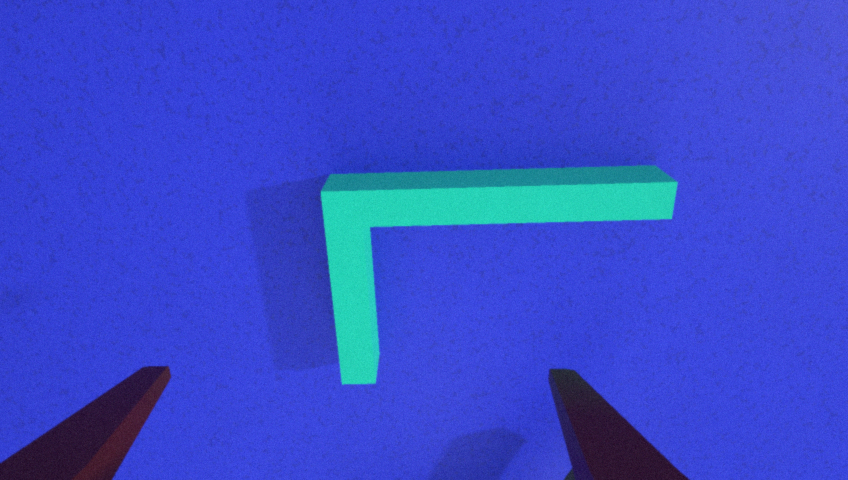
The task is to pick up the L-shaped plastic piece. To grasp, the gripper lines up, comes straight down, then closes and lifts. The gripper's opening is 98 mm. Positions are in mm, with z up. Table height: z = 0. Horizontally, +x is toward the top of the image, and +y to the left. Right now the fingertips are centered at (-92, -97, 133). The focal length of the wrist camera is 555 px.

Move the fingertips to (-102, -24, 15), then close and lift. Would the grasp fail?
Yes

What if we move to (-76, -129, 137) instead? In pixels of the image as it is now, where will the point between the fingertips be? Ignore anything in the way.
(487, 328)

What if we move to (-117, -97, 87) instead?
(377, 350)

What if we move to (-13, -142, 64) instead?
(513, 32)

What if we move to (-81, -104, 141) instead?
(382, 356)

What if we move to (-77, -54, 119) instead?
(202, 295)

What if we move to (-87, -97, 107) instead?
(368, 305)

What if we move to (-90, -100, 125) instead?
(373, 347)

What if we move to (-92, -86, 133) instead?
(317, 372)
